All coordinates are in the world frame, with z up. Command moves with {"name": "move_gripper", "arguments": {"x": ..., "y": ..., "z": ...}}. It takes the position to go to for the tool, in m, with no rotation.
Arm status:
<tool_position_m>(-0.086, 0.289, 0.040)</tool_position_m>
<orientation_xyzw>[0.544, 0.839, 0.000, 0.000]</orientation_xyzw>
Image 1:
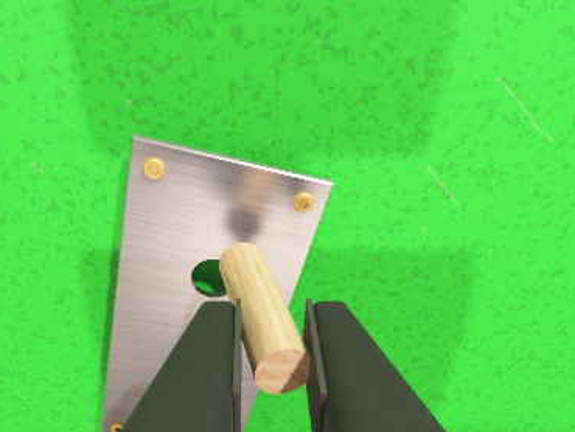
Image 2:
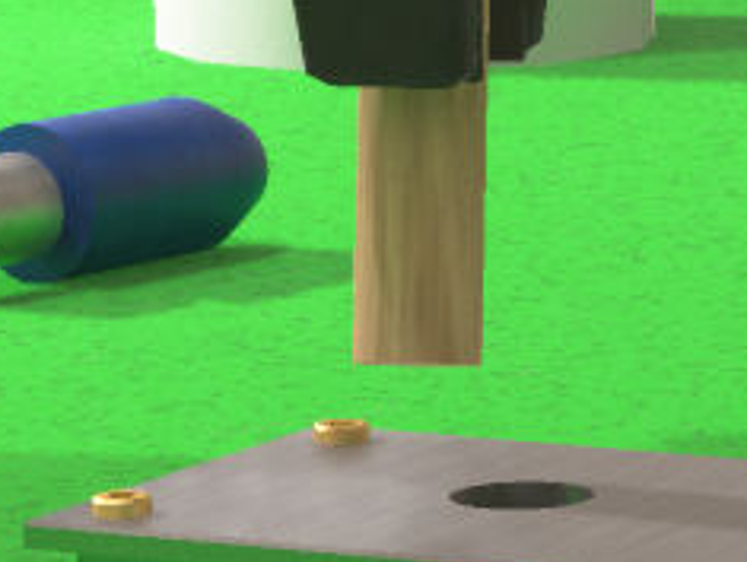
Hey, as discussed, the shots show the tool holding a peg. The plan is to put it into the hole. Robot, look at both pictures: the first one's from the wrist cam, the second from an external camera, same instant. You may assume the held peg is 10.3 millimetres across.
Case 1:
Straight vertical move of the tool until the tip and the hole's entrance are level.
{"name": "move_gripper", "arguments": {"x": -0.086, "y": 0.289, "z": 0.031}}
